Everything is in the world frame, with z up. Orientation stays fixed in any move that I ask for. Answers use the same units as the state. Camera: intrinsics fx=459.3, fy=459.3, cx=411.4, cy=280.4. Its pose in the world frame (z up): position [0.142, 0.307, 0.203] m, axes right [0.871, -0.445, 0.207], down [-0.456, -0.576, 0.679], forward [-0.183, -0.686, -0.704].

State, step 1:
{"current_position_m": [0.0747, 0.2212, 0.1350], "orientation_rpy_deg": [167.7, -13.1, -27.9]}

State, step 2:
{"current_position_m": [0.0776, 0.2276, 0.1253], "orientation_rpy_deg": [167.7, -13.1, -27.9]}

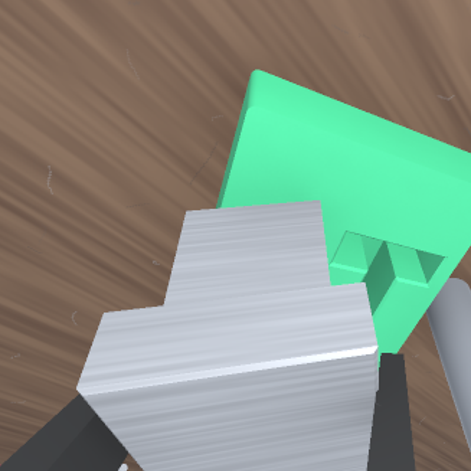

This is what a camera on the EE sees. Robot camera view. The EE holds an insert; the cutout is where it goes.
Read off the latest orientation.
[167.7, -13.1, -27.9]
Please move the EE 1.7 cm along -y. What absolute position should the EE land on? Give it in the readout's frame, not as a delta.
[0.0776, 0.2106, 0.1253]
